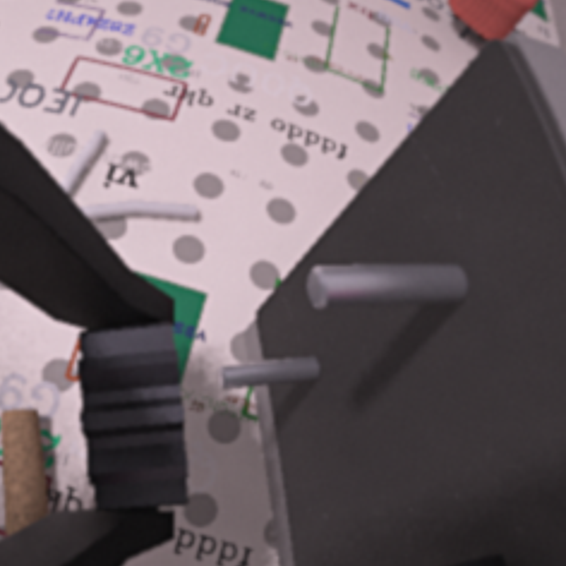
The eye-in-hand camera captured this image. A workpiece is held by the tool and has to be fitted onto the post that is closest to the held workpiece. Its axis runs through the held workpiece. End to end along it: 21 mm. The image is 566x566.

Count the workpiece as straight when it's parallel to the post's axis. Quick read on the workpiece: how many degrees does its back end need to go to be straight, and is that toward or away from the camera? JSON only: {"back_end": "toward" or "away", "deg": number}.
{"back_end": "toward", "deg": 6}
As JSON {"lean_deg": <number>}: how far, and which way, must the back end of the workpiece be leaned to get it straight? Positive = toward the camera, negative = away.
{"lean_deg": 6}
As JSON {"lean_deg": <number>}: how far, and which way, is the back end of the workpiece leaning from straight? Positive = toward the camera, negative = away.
{"lean_deg": -6}
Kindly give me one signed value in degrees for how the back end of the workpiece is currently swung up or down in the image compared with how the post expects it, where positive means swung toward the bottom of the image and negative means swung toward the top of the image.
-2°
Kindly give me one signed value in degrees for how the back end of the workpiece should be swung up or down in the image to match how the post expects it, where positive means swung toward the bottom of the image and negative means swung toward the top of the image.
+2°
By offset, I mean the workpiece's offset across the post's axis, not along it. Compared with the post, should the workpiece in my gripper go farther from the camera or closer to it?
It should go farther from the camera.
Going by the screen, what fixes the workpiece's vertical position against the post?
Bring it higher
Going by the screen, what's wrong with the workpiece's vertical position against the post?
It's low
